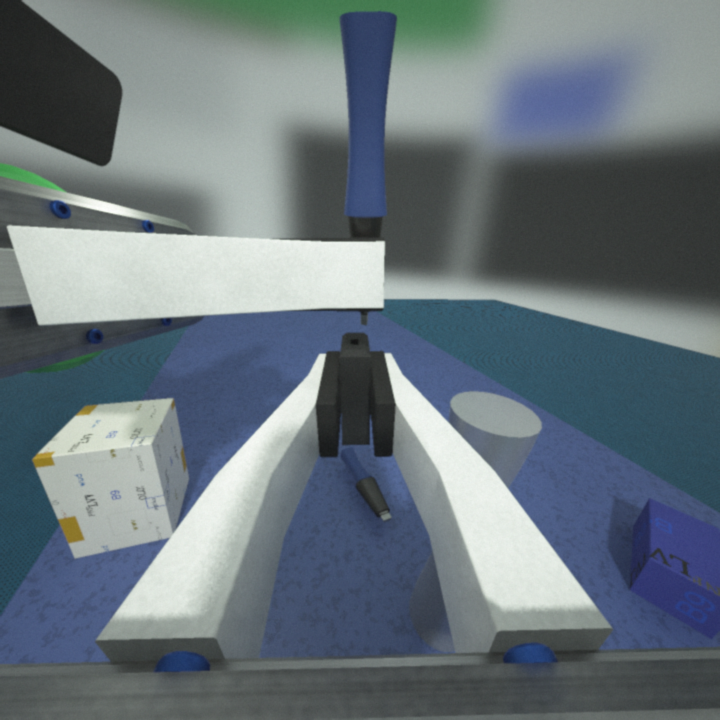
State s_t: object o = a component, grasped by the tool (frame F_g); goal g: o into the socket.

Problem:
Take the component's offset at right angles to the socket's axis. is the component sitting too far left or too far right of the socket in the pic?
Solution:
too far right
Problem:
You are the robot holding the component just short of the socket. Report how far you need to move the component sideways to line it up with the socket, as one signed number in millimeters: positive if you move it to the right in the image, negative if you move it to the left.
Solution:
-4.0 mm
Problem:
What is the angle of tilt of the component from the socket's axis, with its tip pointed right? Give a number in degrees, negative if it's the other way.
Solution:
-0.3
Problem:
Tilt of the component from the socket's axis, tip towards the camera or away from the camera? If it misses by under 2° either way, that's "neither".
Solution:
Away
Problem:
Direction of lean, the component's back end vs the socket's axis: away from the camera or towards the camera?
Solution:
Towards
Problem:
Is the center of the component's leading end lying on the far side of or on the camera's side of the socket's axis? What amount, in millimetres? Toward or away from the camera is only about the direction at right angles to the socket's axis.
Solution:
0.2 mm to the far side
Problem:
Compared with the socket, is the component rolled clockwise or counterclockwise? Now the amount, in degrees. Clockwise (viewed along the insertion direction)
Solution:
5.0° clockwise
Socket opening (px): [354, 341]
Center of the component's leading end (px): [364, 321]
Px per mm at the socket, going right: 2.5
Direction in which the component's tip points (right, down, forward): [0.00, 0.82, 0.57]
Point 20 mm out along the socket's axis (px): [353, 290]
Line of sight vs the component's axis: 62.6°
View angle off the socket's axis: 71.5°
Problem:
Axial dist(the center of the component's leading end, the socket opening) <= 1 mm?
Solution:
No
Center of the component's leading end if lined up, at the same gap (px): [354, 321]
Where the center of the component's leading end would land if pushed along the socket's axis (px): [364, 341]
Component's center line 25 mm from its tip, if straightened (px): [364, 252]
